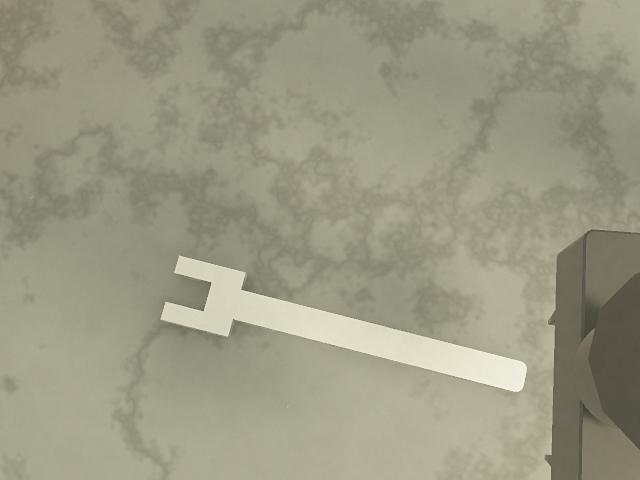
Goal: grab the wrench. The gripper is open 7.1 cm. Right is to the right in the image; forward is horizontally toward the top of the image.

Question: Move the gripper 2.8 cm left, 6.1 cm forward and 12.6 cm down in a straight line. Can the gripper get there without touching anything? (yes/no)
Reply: yes
